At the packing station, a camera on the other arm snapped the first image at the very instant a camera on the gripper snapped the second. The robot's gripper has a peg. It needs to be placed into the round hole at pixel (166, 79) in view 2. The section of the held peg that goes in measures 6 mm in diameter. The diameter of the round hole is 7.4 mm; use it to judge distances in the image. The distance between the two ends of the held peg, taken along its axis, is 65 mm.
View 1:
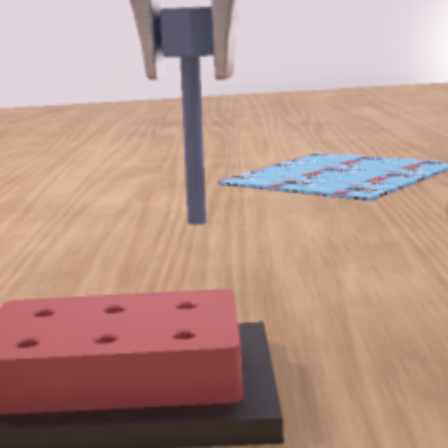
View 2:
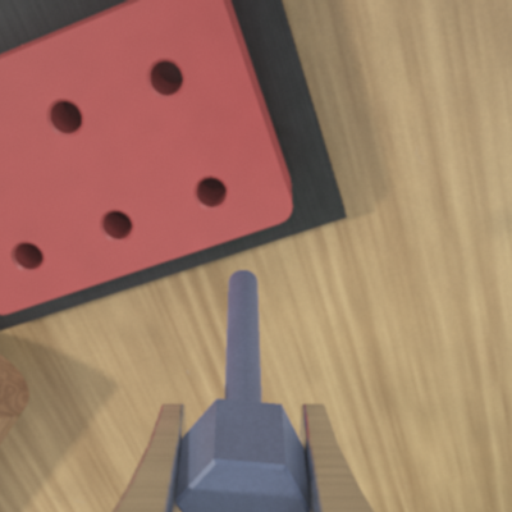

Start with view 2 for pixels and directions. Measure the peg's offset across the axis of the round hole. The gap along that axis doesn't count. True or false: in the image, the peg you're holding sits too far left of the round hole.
False
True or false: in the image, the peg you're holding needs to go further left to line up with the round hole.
True
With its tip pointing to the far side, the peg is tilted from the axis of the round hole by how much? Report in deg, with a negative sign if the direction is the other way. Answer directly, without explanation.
-1
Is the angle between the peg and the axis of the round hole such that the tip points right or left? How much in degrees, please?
left, 2 deg
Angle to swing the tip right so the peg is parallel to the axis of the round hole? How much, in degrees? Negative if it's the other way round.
2
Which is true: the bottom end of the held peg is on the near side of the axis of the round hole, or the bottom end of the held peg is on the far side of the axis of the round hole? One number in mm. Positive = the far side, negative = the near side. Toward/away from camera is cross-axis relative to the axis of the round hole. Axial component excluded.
25.4
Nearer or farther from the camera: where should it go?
nearer
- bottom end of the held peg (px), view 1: [197, 222]
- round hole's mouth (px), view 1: [185, 305]
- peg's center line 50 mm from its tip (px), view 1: [190, 58]
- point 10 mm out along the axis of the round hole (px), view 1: [184, 278]
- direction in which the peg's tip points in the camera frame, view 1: [0.04, 0.98, 0.20]
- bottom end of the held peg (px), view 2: [243, 283]
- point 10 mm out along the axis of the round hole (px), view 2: [160, 89]
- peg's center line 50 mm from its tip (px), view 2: [243, 438]
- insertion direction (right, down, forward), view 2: [0.03, -0.55, 0.83]
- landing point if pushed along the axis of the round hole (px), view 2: [248, 214]
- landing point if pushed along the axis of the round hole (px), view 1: [204, 343]
